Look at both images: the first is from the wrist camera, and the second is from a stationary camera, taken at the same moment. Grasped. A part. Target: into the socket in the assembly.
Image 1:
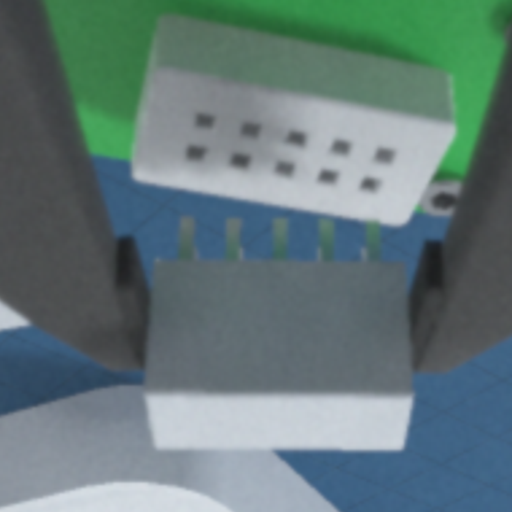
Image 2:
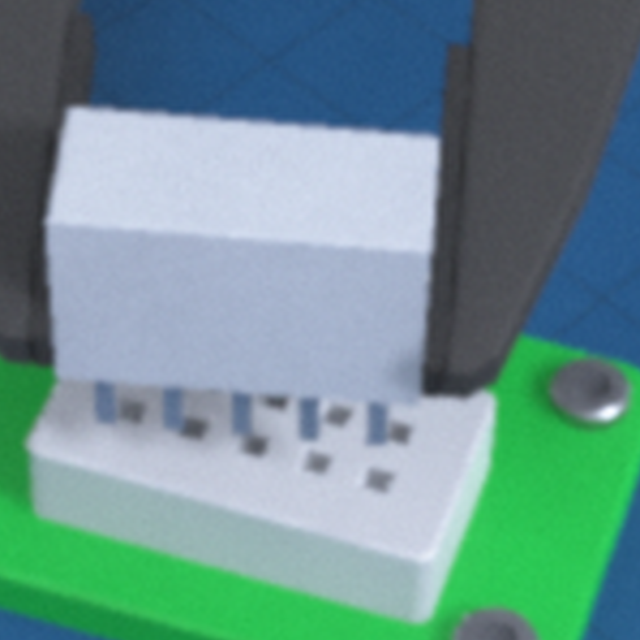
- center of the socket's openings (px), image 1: (290, 155)
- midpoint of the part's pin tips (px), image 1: (280, 237)
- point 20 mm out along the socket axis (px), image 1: (289, 301)
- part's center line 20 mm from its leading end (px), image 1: (278, 389)
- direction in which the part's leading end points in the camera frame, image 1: [0.00, -0.86, 0.51]
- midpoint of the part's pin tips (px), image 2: (245, 401)
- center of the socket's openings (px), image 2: (264, 419)
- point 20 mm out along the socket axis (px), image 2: (266, 243)
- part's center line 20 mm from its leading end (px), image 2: (246, 217)
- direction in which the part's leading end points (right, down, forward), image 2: [-0.07, 0.62, 0.78]
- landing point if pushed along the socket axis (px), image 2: (245, 466)
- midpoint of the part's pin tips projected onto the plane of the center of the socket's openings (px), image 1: (280, 184)
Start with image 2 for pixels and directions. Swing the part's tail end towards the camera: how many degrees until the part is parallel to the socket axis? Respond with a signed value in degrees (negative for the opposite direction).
0
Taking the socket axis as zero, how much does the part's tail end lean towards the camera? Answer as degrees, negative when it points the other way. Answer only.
0
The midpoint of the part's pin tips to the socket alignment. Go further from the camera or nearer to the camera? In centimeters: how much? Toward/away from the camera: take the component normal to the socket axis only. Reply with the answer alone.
further, 0.48 cm
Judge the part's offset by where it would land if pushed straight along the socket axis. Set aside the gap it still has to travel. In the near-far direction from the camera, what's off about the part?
It's too near the camera.
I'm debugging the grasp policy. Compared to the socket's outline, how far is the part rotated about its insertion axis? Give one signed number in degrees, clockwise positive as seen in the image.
-14°
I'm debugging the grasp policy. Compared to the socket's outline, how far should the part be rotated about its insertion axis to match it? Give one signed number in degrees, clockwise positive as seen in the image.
14°
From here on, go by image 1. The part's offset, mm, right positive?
-1.1 mm
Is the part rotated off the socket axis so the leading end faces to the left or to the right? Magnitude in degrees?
0°
